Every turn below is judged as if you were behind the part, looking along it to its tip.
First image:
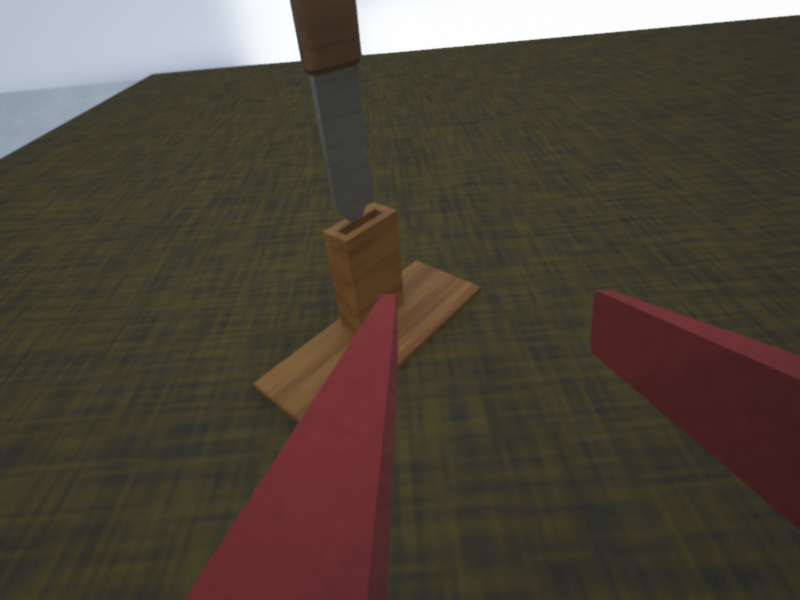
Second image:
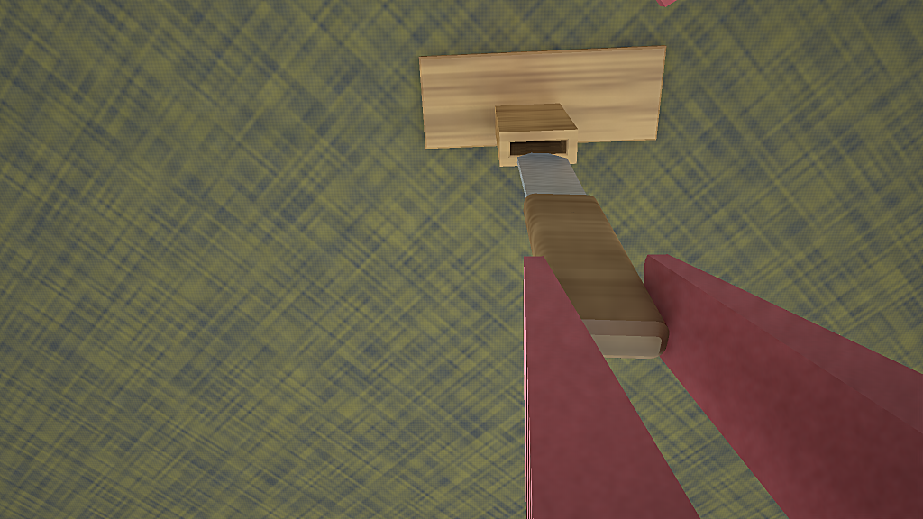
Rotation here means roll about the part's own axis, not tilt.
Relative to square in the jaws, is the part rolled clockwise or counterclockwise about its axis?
Clockwise
